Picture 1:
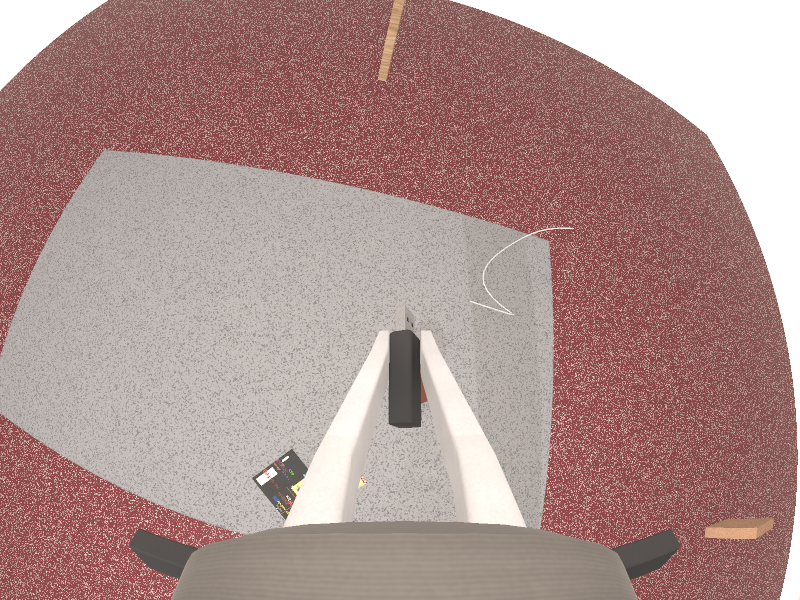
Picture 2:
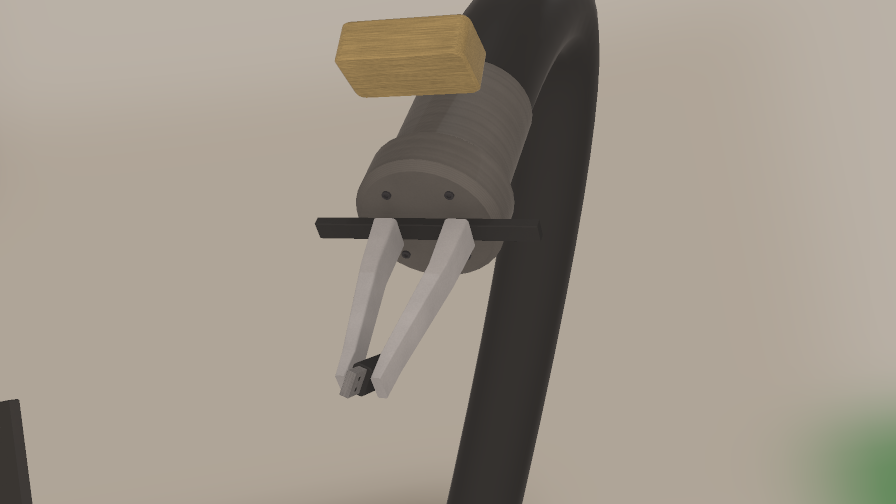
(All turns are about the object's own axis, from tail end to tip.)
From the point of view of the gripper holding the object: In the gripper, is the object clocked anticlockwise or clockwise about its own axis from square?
Anticlockwise
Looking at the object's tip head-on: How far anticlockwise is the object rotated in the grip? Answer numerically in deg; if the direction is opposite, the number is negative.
-21
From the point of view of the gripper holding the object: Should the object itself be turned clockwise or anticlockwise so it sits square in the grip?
Clockwise
